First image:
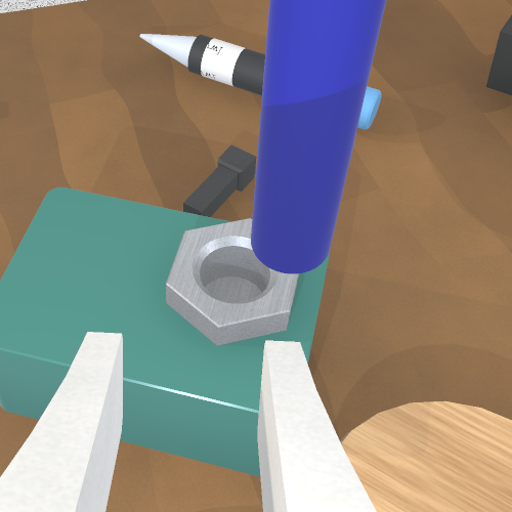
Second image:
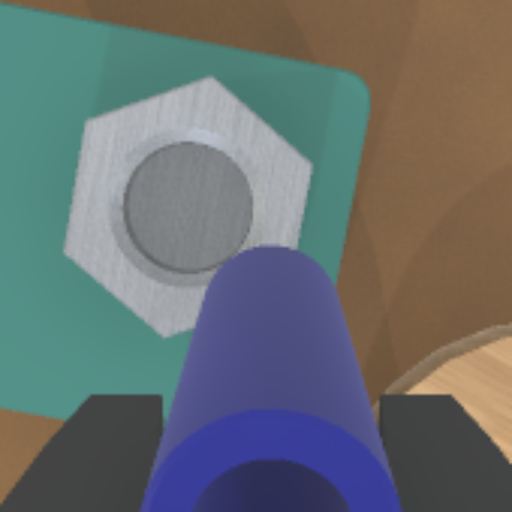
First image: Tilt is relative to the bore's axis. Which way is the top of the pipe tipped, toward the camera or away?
toward
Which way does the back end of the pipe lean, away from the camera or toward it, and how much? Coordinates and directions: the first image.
Toward the camera, 4 degrees.
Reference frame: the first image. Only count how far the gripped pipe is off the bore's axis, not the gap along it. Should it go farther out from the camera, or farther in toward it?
Farther out from the camera, 13 mm.
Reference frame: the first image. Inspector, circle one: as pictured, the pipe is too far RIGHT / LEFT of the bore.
Right
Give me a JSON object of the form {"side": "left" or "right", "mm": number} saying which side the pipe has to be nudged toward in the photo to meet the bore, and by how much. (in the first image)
{"side": "left", "mm": 13}
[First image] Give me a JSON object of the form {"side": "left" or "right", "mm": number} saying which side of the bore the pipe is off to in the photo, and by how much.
{"side": "right", "mm": 13}
